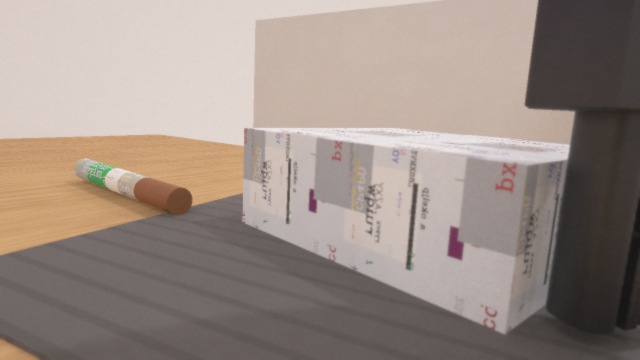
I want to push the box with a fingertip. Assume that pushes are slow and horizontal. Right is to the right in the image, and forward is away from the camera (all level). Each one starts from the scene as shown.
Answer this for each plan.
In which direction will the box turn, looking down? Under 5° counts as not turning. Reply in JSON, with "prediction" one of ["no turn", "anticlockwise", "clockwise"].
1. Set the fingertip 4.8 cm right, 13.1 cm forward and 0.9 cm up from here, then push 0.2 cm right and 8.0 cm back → {"prediction": "clockwise"}
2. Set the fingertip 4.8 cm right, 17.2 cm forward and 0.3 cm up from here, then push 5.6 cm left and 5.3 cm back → {"prediction": "no turn"}
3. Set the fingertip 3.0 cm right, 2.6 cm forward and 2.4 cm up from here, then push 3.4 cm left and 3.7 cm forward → {"prediction": "no turn"}
